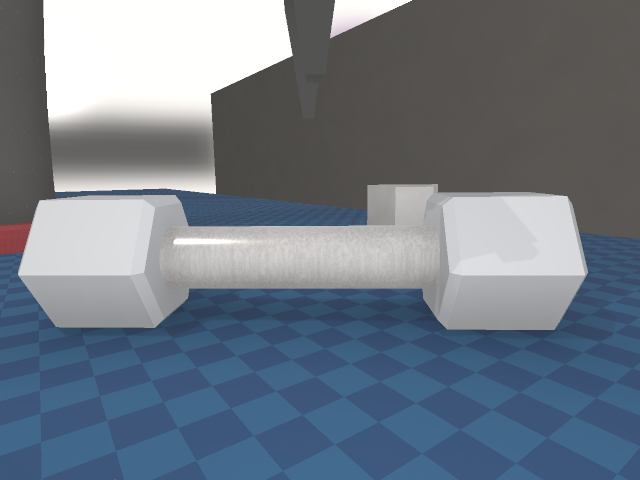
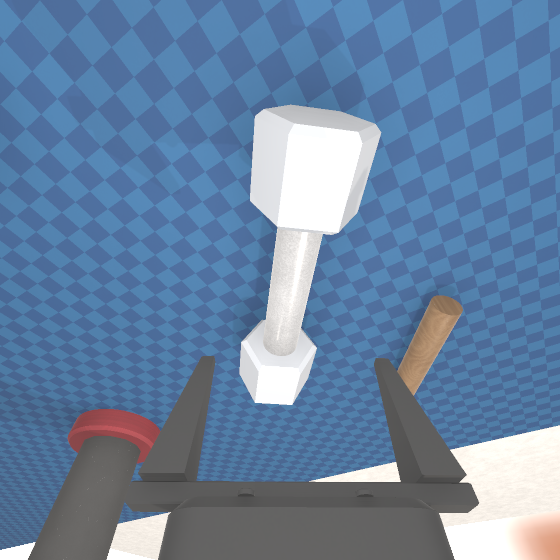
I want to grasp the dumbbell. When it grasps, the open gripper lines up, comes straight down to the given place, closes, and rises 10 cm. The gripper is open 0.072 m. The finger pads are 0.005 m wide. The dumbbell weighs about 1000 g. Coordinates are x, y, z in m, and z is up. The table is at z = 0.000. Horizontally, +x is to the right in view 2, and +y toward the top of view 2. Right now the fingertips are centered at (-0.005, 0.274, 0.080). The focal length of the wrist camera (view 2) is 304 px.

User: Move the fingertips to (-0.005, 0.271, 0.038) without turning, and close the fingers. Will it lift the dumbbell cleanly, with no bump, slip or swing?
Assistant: No.

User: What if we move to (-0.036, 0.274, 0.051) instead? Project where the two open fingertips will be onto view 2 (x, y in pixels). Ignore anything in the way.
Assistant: (163, 313) and (301, 315)

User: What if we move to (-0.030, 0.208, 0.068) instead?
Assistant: (190, 410) and (307, 411)
